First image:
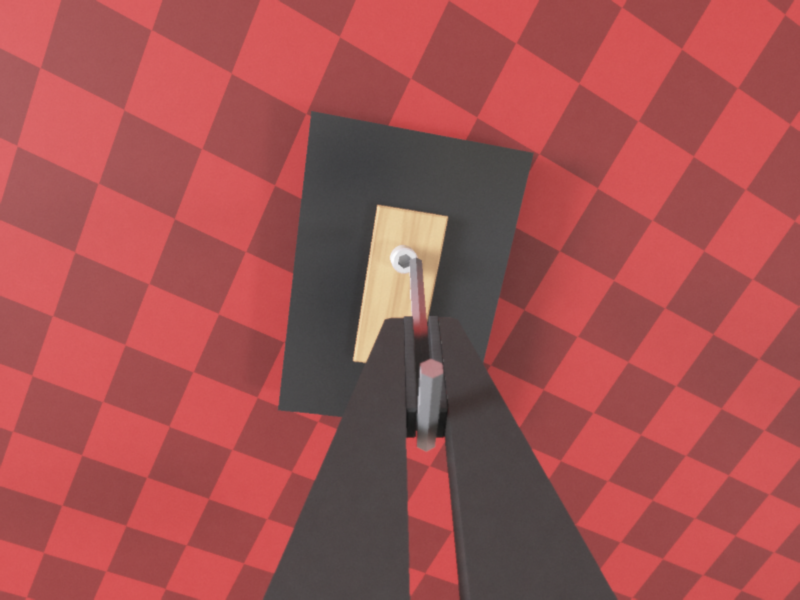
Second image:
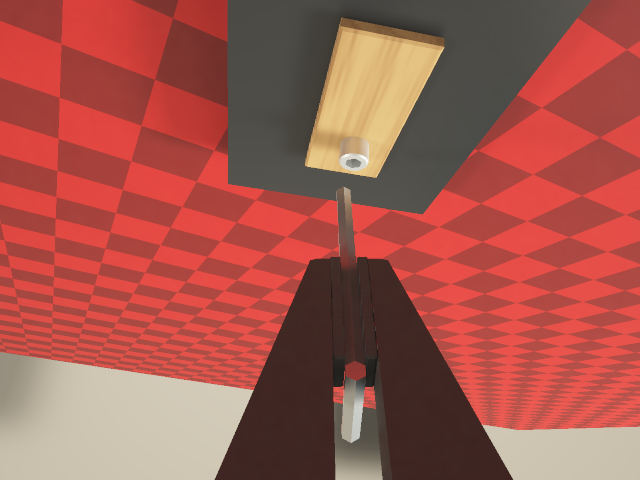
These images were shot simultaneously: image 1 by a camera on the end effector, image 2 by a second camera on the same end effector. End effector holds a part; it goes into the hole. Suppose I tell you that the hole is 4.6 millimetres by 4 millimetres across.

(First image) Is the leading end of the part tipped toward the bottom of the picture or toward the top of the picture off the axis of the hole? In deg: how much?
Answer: up, 24 degrees
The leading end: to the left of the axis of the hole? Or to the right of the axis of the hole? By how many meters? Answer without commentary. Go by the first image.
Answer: right, 0.002 m
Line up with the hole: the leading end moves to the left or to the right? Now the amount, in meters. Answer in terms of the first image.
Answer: left, 0.002 m
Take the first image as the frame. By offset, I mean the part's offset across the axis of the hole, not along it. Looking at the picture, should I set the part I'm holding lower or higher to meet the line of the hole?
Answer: lower
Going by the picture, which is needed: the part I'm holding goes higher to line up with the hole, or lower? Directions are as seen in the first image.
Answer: lower
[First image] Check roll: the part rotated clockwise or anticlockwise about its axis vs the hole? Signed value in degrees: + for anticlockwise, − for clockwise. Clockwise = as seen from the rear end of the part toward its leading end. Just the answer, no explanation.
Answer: +11
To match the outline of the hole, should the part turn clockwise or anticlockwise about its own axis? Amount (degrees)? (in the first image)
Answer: clockwise, 11 degrees
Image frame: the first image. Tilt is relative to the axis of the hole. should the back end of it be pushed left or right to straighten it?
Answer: right
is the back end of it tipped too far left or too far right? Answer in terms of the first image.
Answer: left
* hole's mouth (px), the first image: [405, 261]
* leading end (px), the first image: [415, 262]
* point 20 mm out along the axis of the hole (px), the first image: [413, 276]
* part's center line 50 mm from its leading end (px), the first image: [424, 410]
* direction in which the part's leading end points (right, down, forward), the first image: [0.00, -0.65, 0.76]
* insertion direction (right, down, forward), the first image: [-0.08, -0.28, 0.96]
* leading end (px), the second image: [343, 192]
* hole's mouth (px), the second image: [353, 163]
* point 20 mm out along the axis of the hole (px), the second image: [349, 230]
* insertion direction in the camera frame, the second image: [0.08, -0.90, 0.42]
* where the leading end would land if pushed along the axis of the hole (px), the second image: [345, 165]
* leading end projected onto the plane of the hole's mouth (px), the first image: [412, 256]
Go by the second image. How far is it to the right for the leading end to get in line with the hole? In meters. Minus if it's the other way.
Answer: +0.002
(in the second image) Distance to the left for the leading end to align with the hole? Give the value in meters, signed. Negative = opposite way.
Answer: -0.002
